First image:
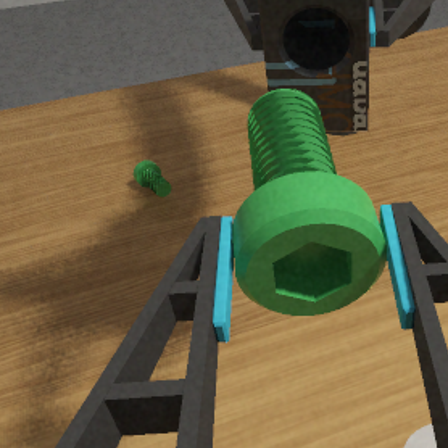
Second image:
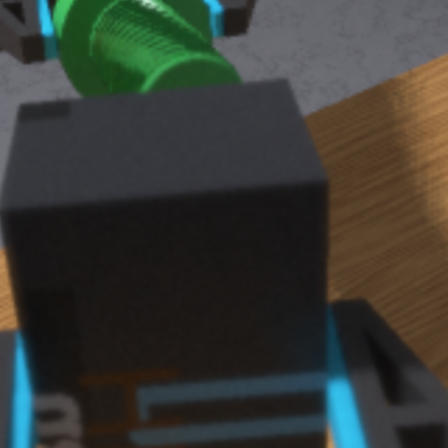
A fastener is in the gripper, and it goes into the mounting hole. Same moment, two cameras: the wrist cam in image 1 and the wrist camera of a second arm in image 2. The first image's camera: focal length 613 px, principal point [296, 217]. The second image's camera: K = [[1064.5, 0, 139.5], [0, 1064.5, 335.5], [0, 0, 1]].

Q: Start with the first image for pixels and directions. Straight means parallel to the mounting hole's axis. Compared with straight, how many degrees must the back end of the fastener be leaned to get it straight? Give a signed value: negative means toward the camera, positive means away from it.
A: +2°
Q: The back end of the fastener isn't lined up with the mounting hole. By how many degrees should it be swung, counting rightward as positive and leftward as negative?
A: -11°
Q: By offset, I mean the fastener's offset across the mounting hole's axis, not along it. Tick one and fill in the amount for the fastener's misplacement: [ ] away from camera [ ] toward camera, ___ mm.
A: Away from camera, 2.6 mm
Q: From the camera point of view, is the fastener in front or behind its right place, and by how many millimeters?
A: Behind, 2.6 mm
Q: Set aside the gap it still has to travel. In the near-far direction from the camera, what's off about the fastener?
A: It's too far from the camera.
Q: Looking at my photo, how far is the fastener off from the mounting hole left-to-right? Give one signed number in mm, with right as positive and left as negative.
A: -4.8 mm
